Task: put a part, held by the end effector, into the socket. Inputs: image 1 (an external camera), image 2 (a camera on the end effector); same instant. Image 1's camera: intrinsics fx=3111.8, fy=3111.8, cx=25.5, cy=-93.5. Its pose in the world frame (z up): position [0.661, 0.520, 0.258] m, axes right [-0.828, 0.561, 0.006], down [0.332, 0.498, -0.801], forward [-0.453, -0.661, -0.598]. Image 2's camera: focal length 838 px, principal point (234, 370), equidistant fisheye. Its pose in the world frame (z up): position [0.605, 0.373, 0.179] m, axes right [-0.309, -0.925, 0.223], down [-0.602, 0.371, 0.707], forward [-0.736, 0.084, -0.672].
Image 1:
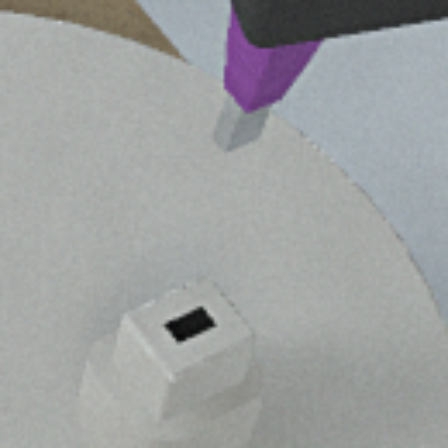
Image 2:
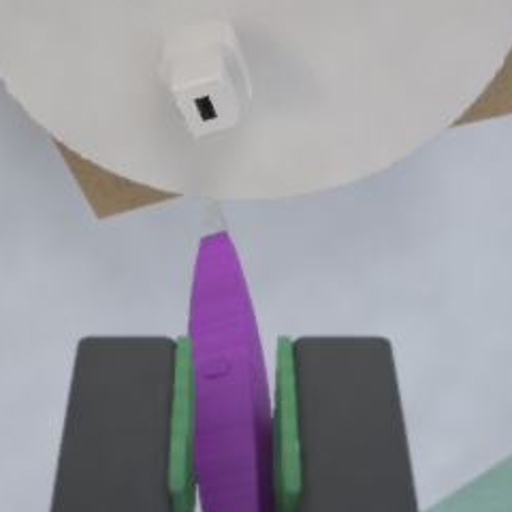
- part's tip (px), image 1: (234, 139)
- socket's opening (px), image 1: (190, 324)
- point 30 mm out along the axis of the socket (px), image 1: (253, 97)
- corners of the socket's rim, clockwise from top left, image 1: (162, 324), (201, 305), (217, 325), (178, 344)
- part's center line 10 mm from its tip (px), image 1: (268, 51)
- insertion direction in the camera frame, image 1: [-0.12, 0.68, 0.72]
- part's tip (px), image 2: (215, 211)
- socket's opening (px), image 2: (205, 108)
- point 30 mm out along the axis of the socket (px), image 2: (205, 247)
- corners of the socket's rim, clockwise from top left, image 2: (193, 99), (208, 95), (217, 117), (202, 121)
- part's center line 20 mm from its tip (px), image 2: (226, 344)
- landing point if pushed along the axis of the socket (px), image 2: (214, 109)
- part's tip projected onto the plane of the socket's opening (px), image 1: (186, 312)
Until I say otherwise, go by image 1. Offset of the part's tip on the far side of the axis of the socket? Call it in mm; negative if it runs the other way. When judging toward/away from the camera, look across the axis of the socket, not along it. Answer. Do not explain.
+1
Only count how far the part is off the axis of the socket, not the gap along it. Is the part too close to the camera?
No.
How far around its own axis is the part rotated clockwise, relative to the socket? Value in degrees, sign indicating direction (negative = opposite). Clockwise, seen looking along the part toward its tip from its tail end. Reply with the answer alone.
-2
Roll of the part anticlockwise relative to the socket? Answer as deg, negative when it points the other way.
+2
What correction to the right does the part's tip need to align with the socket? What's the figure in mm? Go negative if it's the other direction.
+1
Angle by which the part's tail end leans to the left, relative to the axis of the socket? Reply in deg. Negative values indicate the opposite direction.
-4
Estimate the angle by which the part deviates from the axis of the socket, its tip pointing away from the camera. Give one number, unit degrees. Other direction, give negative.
-5
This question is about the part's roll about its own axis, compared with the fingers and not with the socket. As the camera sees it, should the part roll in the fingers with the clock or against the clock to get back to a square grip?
with the clock
